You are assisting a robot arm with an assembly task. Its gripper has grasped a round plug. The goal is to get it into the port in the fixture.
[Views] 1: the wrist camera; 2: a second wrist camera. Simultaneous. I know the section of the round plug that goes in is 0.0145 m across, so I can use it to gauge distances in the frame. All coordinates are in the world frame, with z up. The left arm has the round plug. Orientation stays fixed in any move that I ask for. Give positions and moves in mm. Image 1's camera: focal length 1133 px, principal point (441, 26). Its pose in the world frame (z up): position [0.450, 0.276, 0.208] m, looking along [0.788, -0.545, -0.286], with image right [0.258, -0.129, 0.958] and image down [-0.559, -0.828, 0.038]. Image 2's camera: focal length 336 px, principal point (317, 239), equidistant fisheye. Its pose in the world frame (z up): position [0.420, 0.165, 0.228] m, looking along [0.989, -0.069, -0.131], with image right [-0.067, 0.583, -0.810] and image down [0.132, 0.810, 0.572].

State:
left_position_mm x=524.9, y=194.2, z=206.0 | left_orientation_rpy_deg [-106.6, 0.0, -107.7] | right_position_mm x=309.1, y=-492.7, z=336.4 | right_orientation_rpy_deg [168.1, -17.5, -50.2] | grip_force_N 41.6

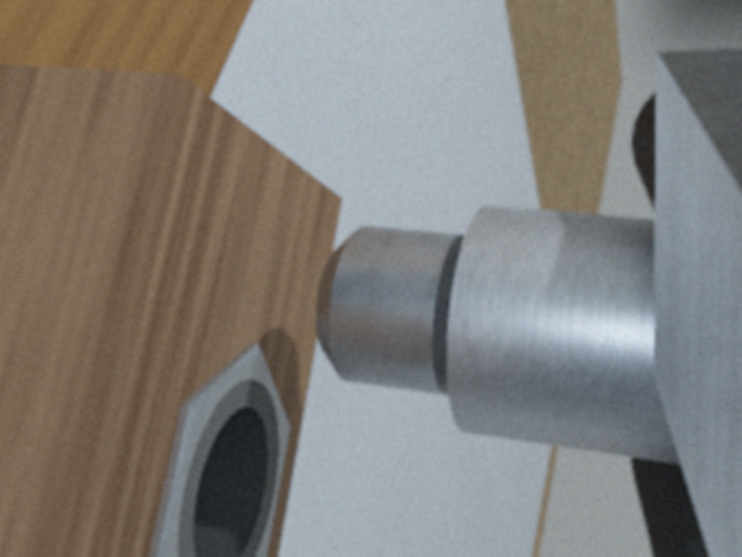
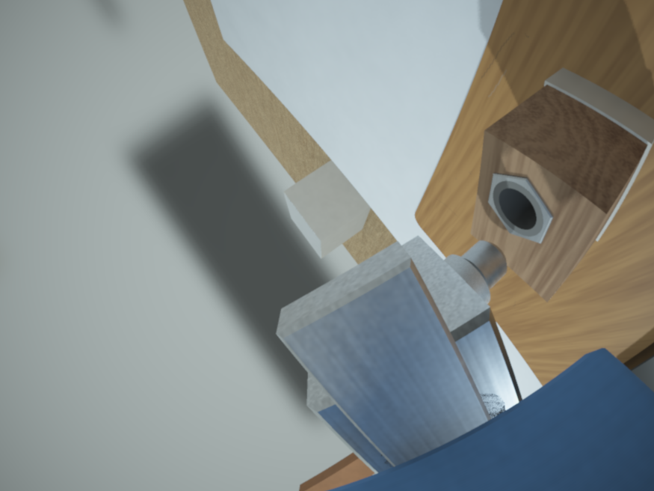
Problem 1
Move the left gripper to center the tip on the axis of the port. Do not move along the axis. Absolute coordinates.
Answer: x=509.9, y=184.0, z=206.0
